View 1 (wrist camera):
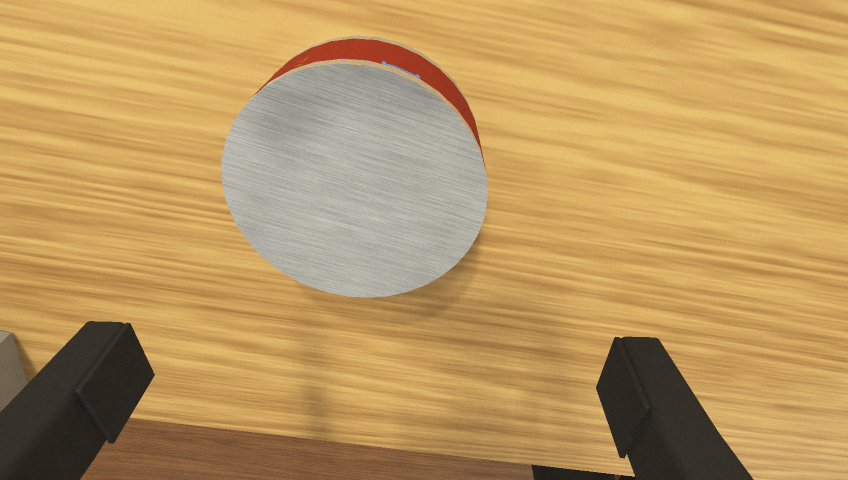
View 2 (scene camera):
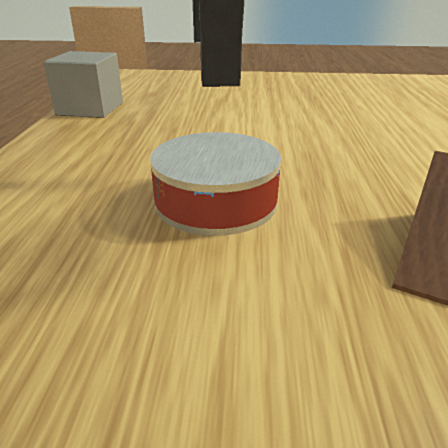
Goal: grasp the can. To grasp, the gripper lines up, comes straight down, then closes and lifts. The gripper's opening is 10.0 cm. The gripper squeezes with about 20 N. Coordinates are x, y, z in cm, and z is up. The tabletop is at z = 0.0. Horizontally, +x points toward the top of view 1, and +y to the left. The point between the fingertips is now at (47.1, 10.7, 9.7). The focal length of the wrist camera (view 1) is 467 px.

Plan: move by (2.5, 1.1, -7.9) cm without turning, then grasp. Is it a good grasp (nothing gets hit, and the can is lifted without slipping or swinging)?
Yes

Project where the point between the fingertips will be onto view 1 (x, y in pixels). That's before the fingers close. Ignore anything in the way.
(361, 113)

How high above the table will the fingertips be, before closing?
1.9 cm
